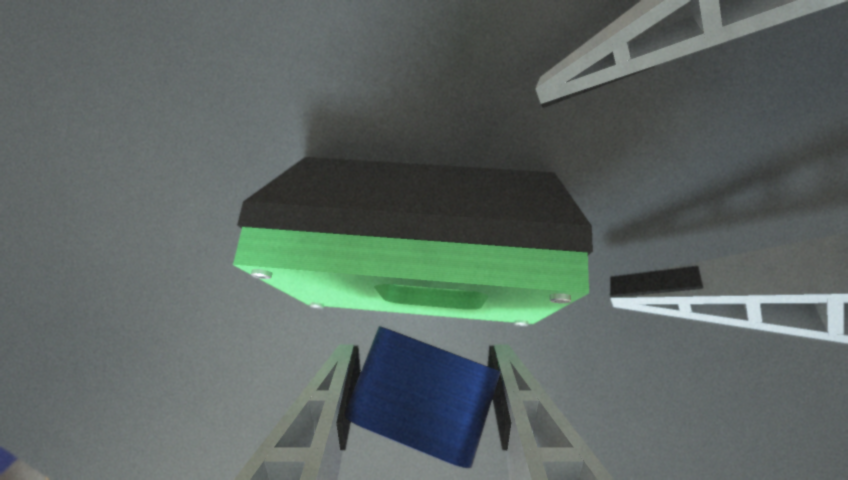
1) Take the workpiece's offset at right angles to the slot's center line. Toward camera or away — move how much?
10.8 mm away from the camera.
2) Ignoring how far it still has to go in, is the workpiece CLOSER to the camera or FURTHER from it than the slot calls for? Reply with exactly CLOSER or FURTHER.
CLOSER
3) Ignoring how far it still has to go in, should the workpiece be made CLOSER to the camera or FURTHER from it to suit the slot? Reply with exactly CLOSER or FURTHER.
FURTHER
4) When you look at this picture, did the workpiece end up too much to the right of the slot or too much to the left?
right
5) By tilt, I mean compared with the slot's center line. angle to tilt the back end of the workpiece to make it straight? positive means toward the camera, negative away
+2°
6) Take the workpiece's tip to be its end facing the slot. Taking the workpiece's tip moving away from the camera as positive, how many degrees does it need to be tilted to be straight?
2°
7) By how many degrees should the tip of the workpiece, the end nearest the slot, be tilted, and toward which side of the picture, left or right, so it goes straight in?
15° to the left
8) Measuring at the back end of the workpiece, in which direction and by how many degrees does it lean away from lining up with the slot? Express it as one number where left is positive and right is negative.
+15°
